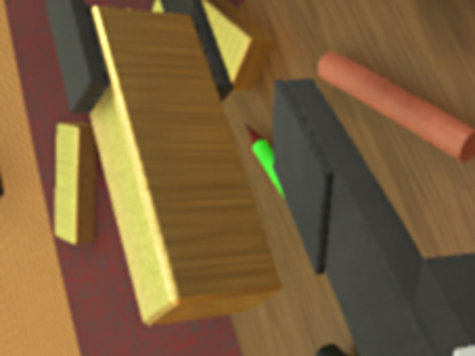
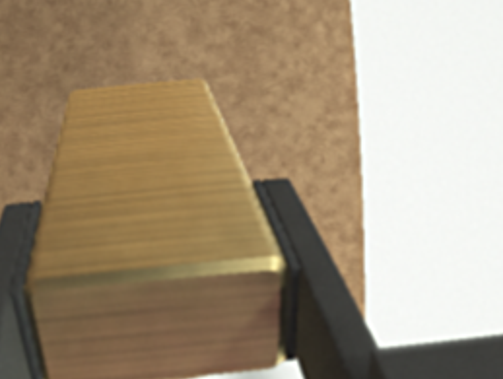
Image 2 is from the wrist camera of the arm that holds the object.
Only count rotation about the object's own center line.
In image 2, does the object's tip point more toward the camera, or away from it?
Away
